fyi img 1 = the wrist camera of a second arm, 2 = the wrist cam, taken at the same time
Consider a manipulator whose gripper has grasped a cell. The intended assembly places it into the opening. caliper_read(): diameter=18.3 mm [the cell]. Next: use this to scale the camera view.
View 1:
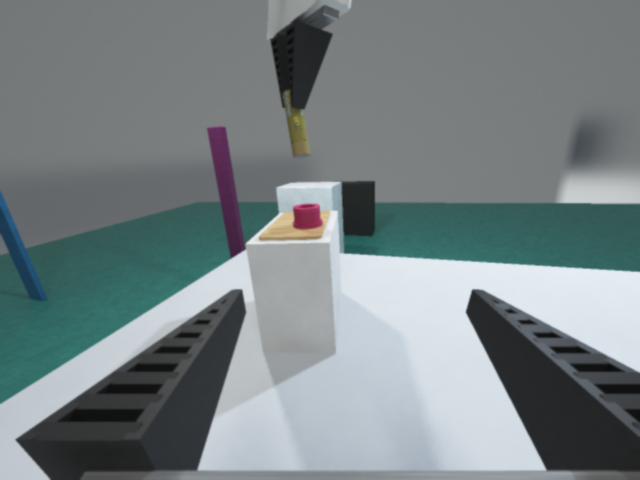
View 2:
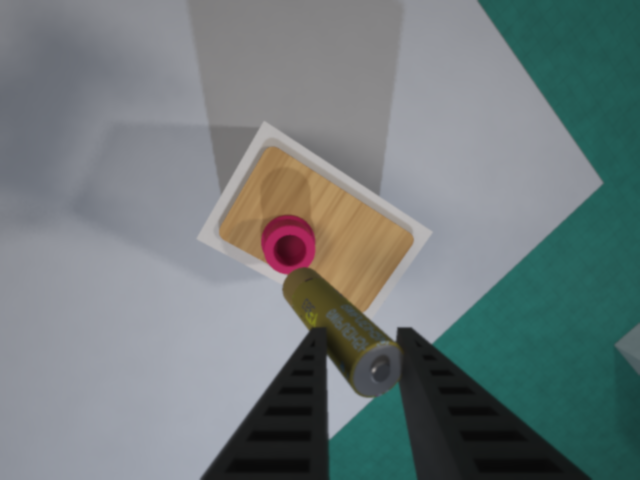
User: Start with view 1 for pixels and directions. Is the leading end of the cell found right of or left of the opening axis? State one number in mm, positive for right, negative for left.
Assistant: 0
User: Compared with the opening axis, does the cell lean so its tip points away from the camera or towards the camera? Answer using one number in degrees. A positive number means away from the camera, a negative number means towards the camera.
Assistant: -14
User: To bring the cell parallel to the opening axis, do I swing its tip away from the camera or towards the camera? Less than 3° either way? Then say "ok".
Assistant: Away
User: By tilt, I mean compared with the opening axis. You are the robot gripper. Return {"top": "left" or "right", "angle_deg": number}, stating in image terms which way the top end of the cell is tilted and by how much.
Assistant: {"top": "left", "angle_deg": 5}
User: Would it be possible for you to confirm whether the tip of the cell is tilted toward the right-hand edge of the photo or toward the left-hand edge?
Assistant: It is tilted toward the right-hand edge.
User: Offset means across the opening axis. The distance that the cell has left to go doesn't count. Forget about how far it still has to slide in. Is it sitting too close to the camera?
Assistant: No
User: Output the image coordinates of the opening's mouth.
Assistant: (306, 205)
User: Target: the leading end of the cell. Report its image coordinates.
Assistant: (301, 156)
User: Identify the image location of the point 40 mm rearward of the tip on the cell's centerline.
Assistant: (295, 117)
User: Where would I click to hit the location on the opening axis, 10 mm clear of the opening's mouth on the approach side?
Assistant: (305, 196)
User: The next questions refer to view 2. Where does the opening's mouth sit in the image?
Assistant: (289, 250)
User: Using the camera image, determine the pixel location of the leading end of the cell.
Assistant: (301, 286)
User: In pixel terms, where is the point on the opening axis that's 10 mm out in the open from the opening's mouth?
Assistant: (290, 256)
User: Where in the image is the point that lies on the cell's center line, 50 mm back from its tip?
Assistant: (354, 344)
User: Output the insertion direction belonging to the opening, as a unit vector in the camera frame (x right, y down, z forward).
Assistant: [-0.14, -0.28, 0.95]
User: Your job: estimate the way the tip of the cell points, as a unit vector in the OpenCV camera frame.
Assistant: [-0.39, -0.27, 0.88]
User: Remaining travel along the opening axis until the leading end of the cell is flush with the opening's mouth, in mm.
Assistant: 52 mm
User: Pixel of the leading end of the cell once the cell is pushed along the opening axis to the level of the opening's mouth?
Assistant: (294, 251)
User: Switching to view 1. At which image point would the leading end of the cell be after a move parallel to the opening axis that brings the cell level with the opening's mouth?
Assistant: (306, 205)
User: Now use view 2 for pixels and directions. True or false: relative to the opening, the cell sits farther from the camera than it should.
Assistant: True
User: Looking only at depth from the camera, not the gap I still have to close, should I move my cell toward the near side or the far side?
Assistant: Toward the near side.
